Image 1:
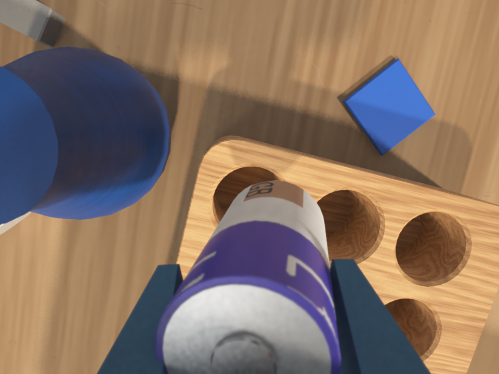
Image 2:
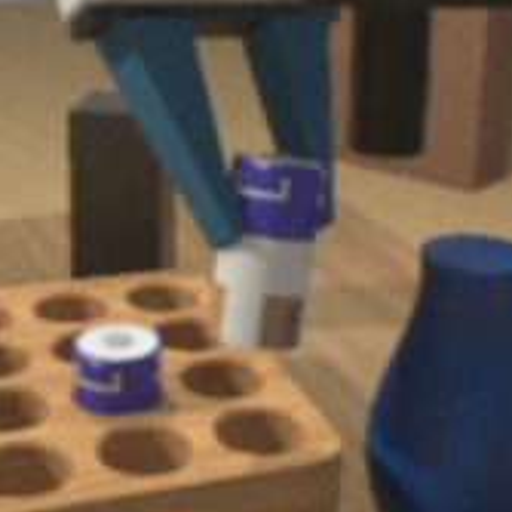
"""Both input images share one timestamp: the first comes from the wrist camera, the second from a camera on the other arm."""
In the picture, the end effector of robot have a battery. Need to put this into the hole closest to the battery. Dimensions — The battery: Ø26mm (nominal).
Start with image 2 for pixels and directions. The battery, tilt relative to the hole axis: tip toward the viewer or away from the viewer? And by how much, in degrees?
12 degrees toward
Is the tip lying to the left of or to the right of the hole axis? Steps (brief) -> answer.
Tip at (254, 339), hole at (262, 429)
Gap along the axis ≈ 28.9 mm
Pushed straight in, it lands at (251, 433)
Its miss has a component of 10.6 px to the left
Scale that way ≈ 3.52 px/mm
Offset = 10.6 / 3.52 = 3.0 mm
Answer: Left
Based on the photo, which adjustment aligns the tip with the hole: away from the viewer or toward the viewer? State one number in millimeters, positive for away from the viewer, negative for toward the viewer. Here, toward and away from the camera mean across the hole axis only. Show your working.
Image 2: tip at (254, 339), hole at (262, 429)
Image 1: tip at (274, 227), hole at (251, 205)
Let g be the gap along the axis, d the offset away from image 2's camera, and s the offset to the right in image 2
s ≈ -3.0 mm
In image 2 it looks 24.0 mm out along the axis: 0.87 g + 0.49 d = 24.0
In image 1 it looks 3.9 mm across the axis (right is positive): -0.82 d - 0.58 s = 3.9
Solving: g = 29.1 mm, d = -2.6 mm
Answer: 2.6
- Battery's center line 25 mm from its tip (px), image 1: (264, 273)
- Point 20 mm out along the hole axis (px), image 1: (256, 220)
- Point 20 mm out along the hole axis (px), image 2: (264, 365)
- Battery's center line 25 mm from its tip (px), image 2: (266, 249)
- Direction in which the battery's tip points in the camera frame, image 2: [-0.14, 0.99, 0.07]
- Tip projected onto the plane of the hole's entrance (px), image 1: (263, 204)
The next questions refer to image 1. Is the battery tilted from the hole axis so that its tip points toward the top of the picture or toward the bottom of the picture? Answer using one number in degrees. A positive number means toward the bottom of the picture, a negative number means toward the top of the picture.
-6
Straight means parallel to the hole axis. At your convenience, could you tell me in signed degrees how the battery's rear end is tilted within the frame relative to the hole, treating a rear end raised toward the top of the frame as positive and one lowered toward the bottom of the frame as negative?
-6°
